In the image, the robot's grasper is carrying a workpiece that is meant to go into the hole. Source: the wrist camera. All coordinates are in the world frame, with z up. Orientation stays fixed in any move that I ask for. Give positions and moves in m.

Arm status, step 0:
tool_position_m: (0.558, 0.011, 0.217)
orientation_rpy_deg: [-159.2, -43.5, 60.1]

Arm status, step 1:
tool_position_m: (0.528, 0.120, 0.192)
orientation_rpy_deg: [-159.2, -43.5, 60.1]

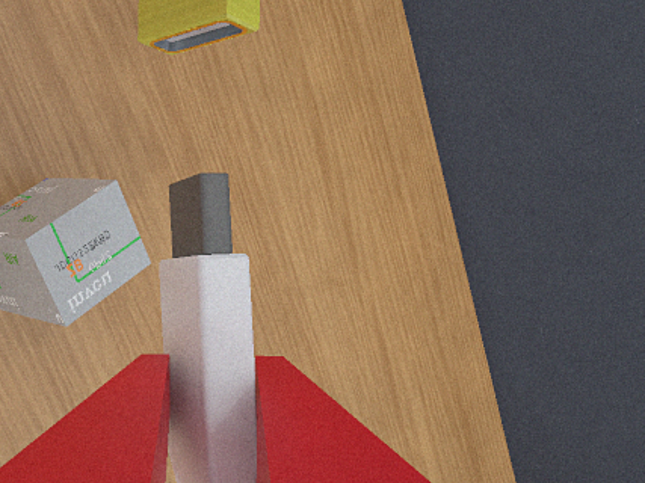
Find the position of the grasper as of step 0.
(0.558, 0.011, 0.217)
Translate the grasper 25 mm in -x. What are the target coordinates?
(0.503, 0.120, 0.192)
